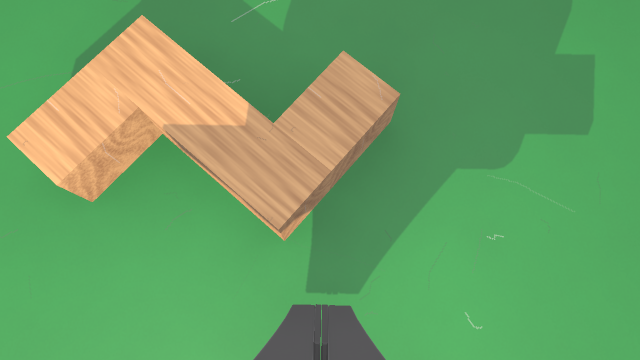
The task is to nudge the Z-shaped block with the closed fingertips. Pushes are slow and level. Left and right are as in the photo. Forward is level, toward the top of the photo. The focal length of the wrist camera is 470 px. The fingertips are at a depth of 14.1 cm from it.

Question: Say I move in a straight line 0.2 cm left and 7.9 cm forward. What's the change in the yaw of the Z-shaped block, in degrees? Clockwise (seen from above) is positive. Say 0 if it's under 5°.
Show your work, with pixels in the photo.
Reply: The push goes from (321, 323) to (316, 85).
In the photo, it goes mostly up.
The center of mass is at (213, 128).
The push's line passes right of the center of mass.
Pushing up, right of the center of mass, turns it counterclockwise.
Answer: -31
